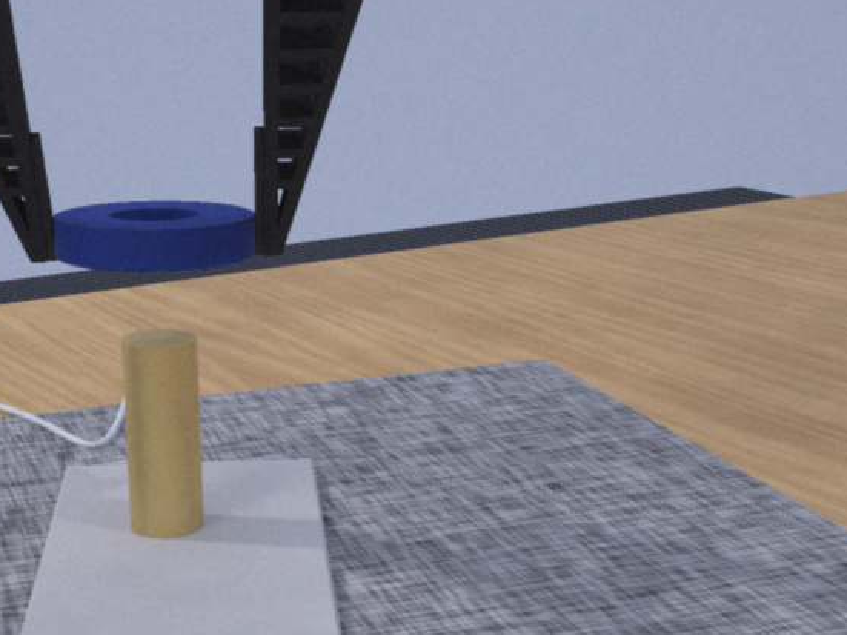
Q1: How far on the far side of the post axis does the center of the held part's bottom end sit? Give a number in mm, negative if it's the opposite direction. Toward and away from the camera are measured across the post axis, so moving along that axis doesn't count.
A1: 0.3
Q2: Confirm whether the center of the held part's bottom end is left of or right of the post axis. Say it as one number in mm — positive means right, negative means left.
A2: 0.2
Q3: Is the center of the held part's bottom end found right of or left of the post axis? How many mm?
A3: 0.2 mm right
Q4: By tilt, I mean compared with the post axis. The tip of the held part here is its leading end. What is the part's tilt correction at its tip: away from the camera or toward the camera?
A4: The tip needs 2° away from the camera.
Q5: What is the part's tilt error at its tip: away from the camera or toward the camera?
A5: The tip is off by 2° toward the camera.
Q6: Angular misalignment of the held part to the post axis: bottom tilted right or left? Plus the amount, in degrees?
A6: 1° left
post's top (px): [158, 338]
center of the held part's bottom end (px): [155, 254]
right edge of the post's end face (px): [196, 336]
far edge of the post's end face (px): [158, 328]
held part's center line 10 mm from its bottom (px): [154, 214]
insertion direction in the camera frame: [0.02, 0.96, 0.29]
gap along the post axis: 21.4 mm
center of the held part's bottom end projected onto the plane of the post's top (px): [159, 337]
